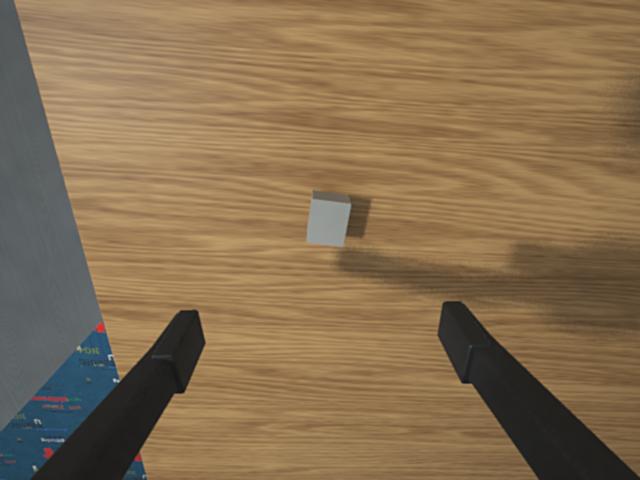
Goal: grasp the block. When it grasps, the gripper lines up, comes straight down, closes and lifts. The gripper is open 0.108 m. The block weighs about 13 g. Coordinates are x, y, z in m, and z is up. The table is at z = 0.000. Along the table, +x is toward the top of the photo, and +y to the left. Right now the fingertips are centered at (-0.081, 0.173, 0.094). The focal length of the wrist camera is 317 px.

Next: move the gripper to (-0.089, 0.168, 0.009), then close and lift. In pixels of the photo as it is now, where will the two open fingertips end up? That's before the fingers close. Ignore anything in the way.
(250, 255) and (402, 250)

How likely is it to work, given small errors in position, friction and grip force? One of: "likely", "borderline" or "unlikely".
unlikely

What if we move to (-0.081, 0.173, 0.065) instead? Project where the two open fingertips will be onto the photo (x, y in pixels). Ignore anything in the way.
(219, 289) and (419, 283)

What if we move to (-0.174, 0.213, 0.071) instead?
(175, 416) and (342, 410)

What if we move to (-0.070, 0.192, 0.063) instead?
(183, 271) and (387, 264)

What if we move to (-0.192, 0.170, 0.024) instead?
(256, 376) and (390, 371)
